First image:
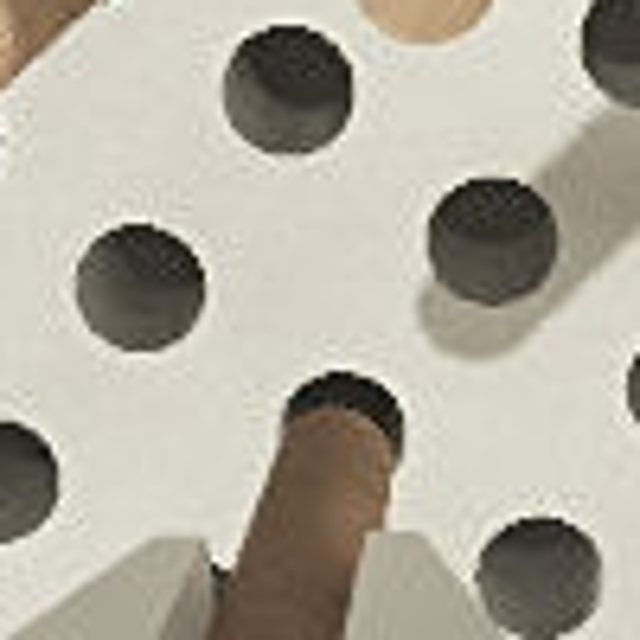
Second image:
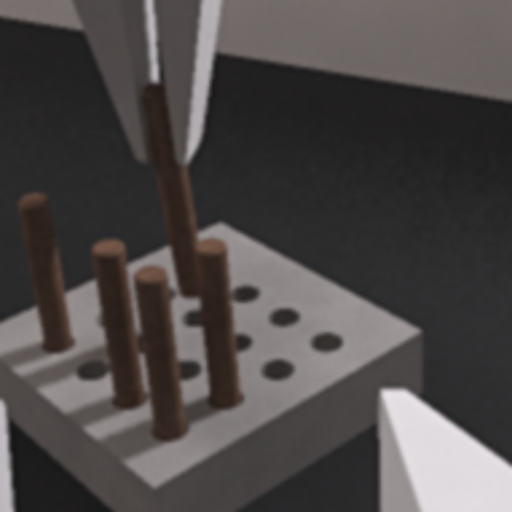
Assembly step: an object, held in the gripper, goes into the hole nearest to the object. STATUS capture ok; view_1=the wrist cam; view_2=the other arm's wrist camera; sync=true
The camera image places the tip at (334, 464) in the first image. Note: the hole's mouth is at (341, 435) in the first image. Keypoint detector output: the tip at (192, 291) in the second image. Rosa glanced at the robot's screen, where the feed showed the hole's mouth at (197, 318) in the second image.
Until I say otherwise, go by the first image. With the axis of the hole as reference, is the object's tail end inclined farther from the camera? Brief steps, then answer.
If it were straight, the object would be seen about 18° from end-on
It's seen about 11° from end-on
Its tail end leans 18 - 11 = 7° closer to the camera, so its tip points farther from the camera
Final answer: no
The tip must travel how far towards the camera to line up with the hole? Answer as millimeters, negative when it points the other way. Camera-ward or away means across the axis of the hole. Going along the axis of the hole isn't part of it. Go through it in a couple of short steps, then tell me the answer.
The first image: tip at (334, 464), hole at (341, 435)
The second image: tip at (192, 291), hole at (197, 318)
Let g be the gap along the axis, d the offset away from the first image's camera, and s the offset to the right in the first image
s ≈ -0.1 mm
In the first image it looks 1.9 mm out along the axis: 0.3 g + 0.95 d = 1.9
In the second image it looks 7.0 mm out along the axis: 0.84 g + 0.47 d + 0.28 s = 7.0
Solving: g = 8.8 mm, d = -0.8 mm
Final answer: -0.8
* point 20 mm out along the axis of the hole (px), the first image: (322, 536)
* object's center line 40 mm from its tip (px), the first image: (293, 626)
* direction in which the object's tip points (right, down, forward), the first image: [0.01, -0.07, 1.00]
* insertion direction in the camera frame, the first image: [0.02, -0.18, 0.98]
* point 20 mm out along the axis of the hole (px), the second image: (189, 253)
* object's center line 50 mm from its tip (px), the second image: (163, 126)
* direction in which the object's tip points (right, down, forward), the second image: [0.10, 0.82, 0.57]
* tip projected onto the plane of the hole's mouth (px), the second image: (196, 319)
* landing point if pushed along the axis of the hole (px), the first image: (342, 422)
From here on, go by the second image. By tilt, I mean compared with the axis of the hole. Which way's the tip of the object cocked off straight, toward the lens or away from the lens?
Away
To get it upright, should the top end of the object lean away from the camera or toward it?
away
